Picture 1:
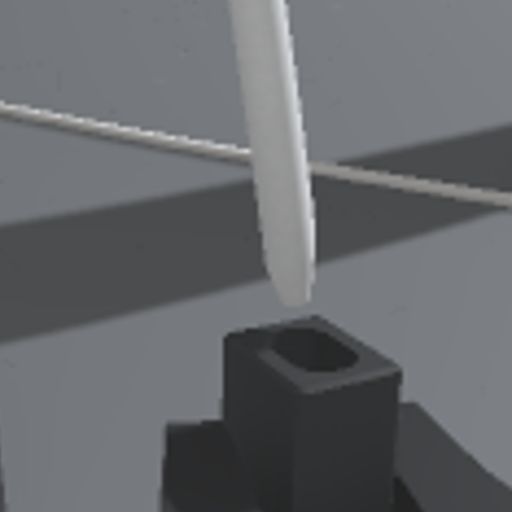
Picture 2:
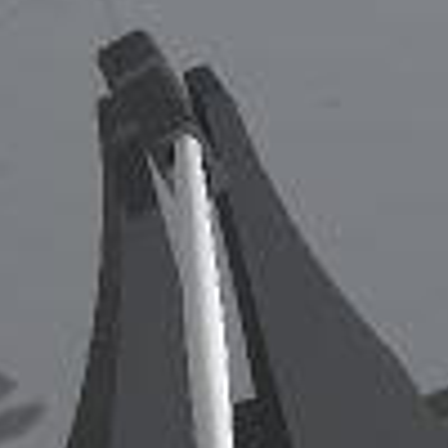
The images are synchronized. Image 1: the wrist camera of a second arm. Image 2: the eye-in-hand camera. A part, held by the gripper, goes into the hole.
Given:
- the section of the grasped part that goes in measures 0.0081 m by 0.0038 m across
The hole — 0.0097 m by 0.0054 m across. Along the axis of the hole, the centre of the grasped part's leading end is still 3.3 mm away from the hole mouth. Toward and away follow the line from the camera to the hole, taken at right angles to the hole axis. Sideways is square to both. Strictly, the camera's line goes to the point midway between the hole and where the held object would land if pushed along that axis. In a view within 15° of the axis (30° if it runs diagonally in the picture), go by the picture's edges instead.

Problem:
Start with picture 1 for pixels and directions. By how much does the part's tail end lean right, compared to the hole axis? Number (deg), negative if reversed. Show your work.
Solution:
Leading end at (296, 293)
20 mm back along its center line: (265, 58)
If it were straight, that would be at (299, 51)
The difference has a component of 33.1 px left
At about 12.94 px/mm, that's 33.1 / 12.94 = 2.6 mm
Its tail end leans asin(2.6 / 20) = 7° that way, so its leading end points right
So: -7

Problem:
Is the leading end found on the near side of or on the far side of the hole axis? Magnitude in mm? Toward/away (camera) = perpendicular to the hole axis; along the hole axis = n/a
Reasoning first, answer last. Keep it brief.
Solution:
Picture 1: leading end at (296, 293), hole at (310, 349)
Picture 2: leading end at (185, 150), hole at (188, 167)
Let g be the gap along the axis, d the offset away from picture 1's camera, and s the offset to the right in picture 1
s ≈ -1.2 mm
In picture 1 it looks 4.5 mm out along the axis: 0.92 g + 0.39 d = 4.5
In picture 2 it looks -2.6 mm out along the axis: 0.37 g - 0.82 d + 0.43 s = -2.6
Solving: g = 3.2 mm, d = 4.0 mm
So: far side, 4.0 mm

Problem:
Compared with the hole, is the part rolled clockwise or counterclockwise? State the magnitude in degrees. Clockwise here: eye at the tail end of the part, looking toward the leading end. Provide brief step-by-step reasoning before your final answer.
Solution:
Across its leading end, its midline runs from (282, 295) to (310, 292)
Matched to the hole, that would run from (283, 298) to (309, 289)
So it's rolled about 31° clockwise
So: clockwise, 31°
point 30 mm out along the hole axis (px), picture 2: (225, 235)
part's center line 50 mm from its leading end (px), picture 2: (201, 304)
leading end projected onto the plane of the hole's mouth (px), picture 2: (181, 144)
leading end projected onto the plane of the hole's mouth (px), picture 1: (295, 330)
